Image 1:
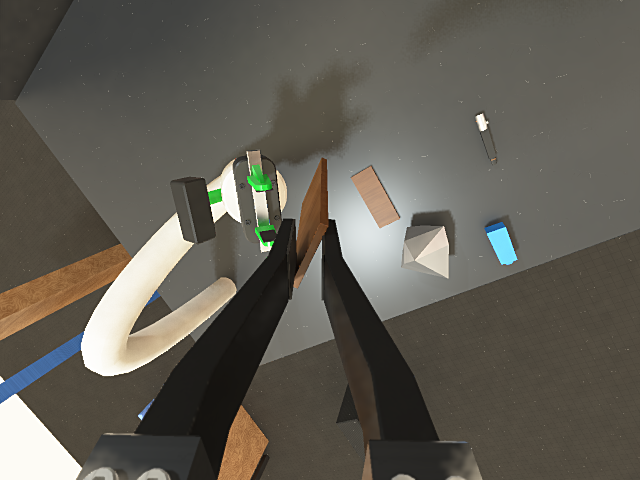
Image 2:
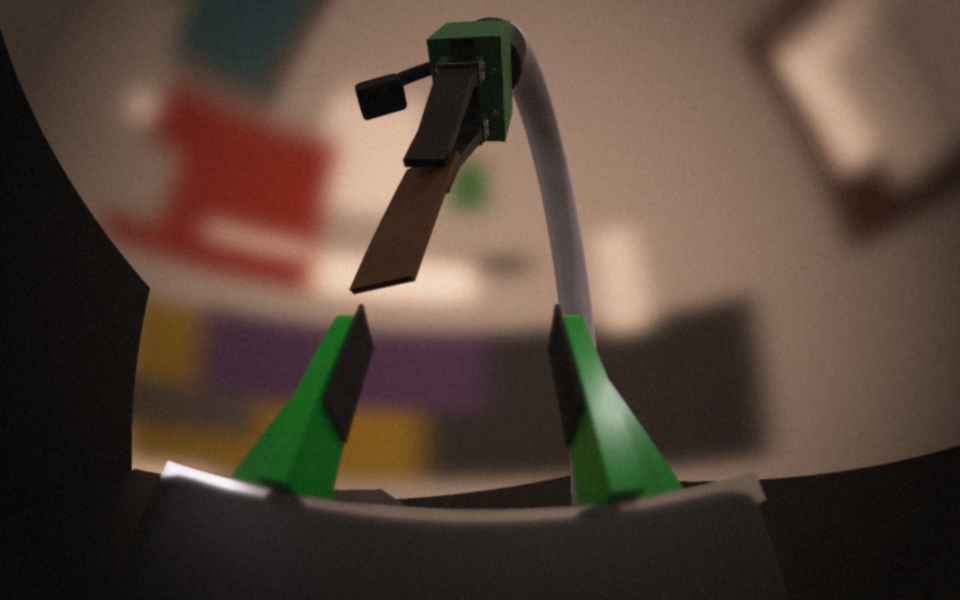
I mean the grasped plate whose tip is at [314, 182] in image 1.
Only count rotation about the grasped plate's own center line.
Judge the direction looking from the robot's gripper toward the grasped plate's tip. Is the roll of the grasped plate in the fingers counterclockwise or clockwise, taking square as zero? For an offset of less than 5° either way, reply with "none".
Clockwise

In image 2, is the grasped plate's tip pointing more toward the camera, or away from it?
Toward
